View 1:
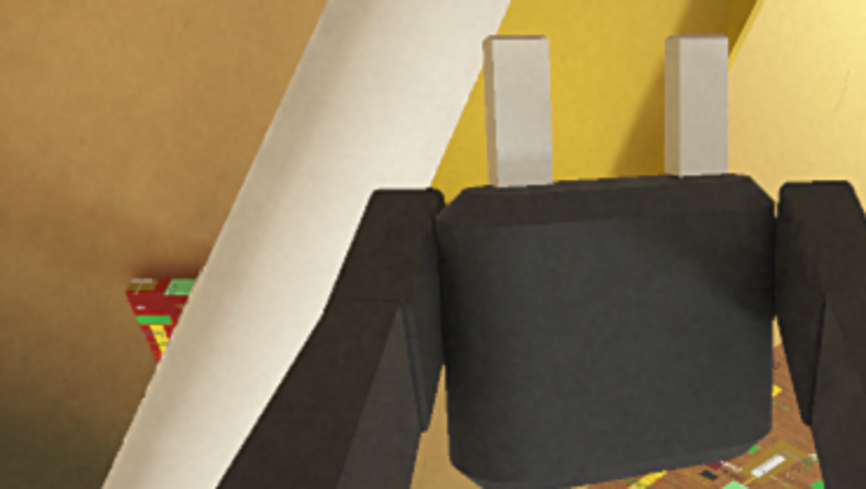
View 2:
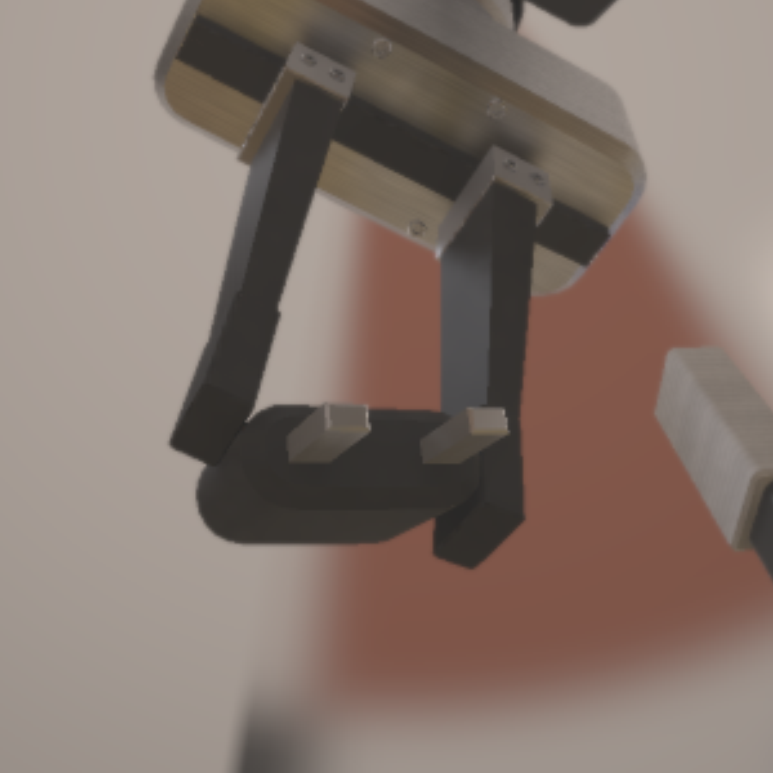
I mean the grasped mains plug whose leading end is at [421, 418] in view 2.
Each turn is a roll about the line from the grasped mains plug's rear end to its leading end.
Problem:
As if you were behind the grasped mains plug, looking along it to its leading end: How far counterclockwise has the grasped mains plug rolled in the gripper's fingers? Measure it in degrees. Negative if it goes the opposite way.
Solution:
-22
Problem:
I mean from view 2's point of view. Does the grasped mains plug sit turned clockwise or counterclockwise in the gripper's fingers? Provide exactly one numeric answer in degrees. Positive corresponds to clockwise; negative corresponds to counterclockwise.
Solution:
-22
